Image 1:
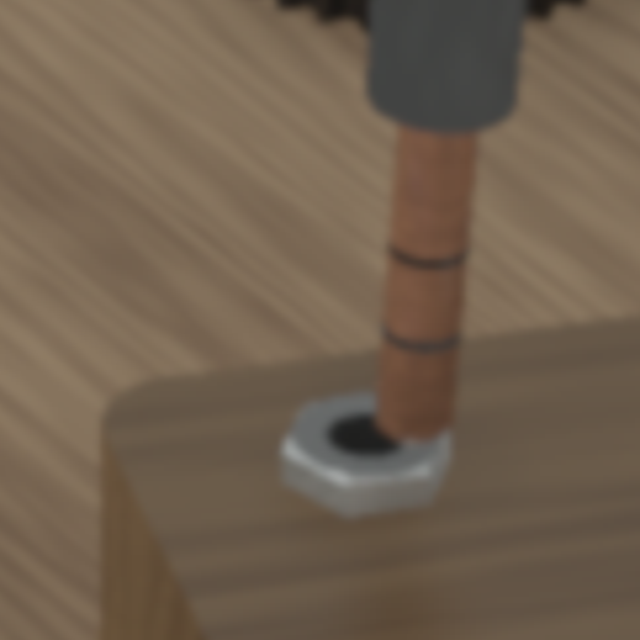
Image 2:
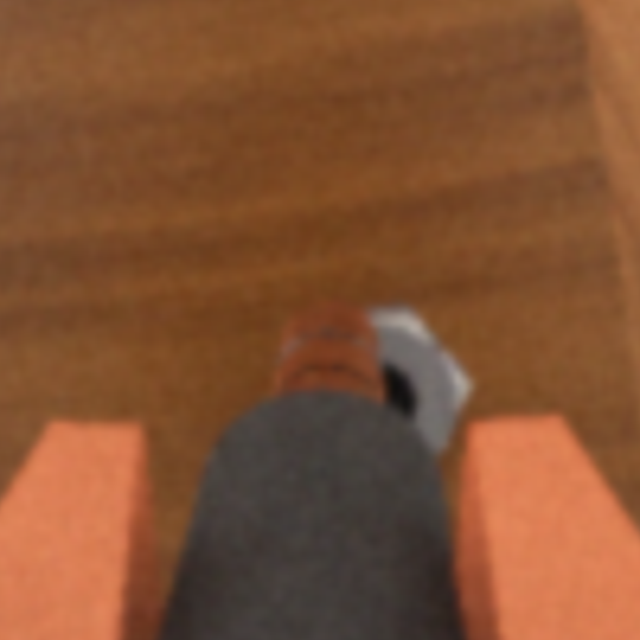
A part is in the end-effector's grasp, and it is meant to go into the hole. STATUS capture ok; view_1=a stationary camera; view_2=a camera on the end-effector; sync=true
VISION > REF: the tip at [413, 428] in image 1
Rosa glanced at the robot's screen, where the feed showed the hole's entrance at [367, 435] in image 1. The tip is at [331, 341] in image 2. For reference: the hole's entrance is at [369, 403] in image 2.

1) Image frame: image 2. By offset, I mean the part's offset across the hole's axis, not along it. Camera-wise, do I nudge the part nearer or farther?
farther
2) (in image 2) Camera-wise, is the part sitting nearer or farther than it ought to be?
nearer
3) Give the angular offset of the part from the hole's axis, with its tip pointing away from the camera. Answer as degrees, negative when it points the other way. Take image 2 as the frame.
0
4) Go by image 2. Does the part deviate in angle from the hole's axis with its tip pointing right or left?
Right
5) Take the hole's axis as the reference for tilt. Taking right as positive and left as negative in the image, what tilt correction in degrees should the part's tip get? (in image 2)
-2°
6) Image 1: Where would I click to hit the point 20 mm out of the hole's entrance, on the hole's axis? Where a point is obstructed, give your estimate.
[375, 220]
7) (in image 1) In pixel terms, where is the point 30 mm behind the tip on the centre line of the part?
[441, 96]
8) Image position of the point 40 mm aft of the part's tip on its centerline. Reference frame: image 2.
[317, 574]
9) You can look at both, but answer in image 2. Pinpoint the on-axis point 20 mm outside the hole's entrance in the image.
[384, 503]
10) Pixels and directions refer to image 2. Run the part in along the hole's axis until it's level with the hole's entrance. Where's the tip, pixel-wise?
[330, 325]
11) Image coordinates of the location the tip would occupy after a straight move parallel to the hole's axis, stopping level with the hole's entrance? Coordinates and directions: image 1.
[411, 473]
